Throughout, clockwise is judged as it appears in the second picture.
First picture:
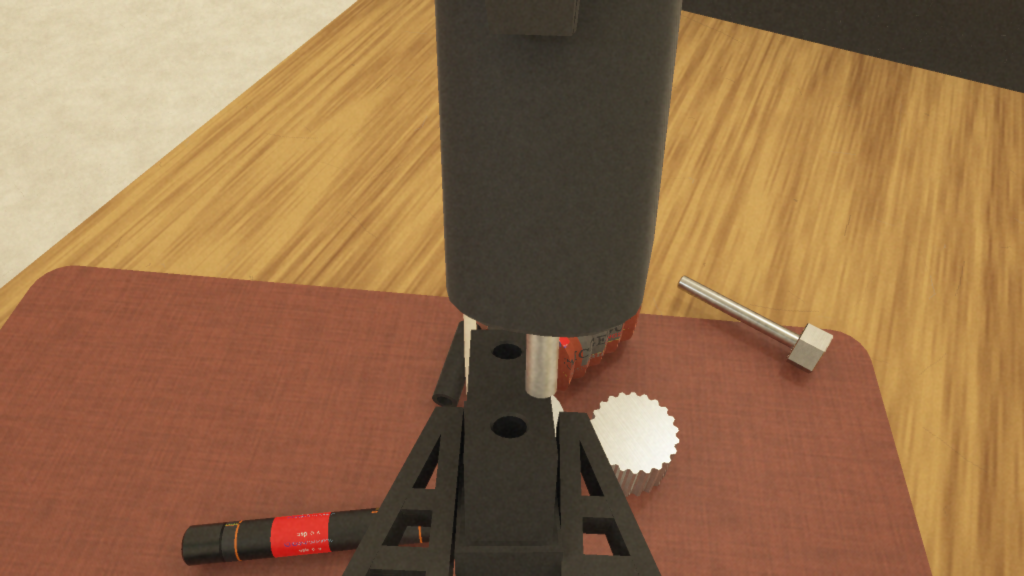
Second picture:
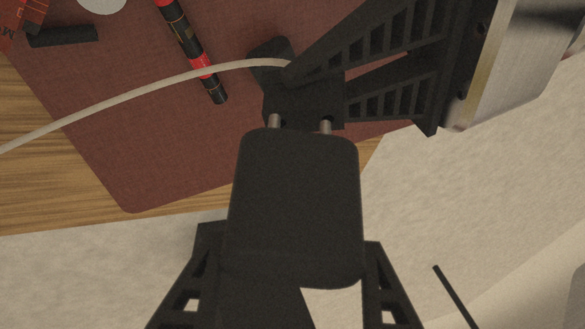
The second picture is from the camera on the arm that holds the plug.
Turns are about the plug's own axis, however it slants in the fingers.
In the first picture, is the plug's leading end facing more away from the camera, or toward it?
away

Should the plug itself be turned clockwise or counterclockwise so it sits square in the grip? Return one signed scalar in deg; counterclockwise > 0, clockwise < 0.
5

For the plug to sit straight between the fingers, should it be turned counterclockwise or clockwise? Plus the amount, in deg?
5° counterclockwise
